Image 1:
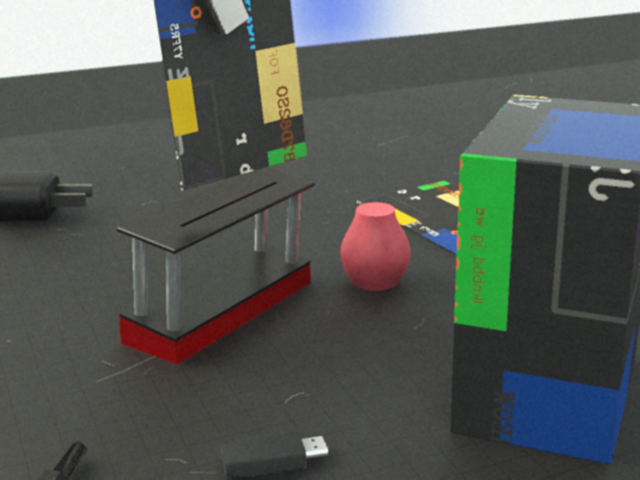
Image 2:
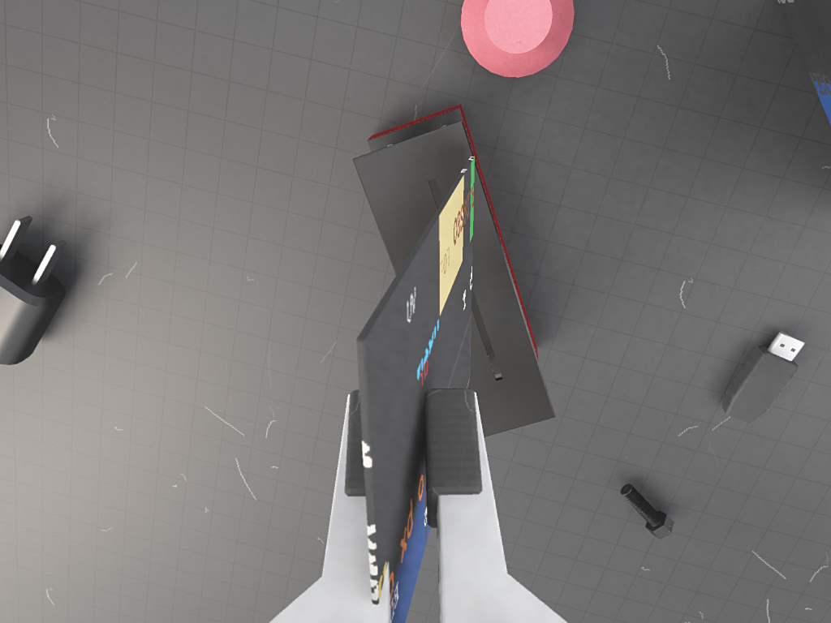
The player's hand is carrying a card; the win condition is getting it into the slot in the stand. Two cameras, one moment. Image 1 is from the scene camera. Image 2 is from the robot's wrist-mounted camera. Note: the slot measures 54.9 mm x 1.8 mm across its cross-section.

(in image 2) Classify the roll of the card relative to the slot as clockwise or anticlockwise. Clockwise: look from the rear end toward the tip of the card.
Clockwise
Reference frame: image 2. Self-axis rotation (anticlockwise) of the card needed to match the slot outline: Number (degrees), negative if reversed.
+19
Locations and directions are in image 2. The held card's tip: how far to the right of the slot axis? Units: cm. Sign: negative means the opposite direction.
+0.10
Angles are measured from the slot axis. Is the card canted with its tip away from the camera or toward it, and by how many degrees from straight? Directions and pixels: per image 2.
Tip toward the camera, 2°
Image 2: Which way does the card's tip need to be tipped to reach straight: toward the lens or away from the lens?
Away from the lens, by 2°.
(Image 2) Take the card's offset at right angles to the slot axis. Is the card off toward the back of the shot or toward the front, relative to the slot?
Toward the front
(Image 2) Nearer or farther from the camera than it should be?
nearer
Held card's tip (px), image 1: [246, 172]
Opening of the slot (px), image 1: [231, 203]
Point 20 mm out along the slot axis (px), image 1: [232, 152]
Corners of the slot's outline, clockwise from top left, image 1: [180, 225], [274, 182], [277, 183], [184, 226]
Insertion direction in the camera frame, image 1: [-0.06, 0.90, 0.43]
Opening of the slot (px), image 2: [467, 285]
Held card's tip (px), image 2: [470, 275]
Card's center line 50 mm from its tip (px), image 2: [429, 388]
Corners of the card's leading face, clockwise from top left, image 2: [470, 163], [474, 163], [470, 373], [466, 372]
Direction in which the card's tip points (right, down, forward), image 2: [0.20, -0.41, 0.89]
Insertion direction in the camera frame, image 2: [0.04, -0.36, 0.93]
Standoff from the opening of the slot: 1.10 cm
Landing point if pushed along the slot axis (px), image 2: [468, 261]
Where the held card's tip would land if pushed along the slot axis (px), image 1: [245, 200]
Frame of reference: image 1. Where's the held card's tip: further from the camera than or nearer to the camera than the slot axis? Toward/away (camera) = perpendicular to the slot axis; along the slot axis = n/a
Further
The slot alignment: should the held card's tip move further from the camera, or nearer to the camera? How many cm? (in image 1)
Nearer, 0.32 cm
